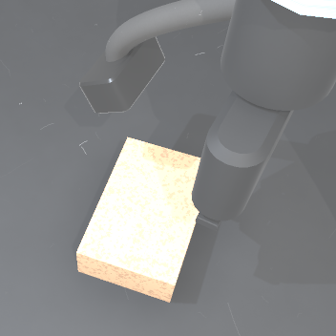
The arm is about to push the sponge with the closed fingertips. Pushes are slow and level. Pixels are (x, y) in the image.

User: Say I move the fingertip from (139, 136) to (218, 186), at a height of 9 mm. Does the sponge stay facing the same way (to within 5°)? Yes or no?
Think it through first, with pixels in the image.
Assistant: In the image, it goes mostly right.
The center of mass is at (147, 216).
The push's line passes above the center of mass.
Pushing right, above the center of mass, turns it clockwise.
Answer: No
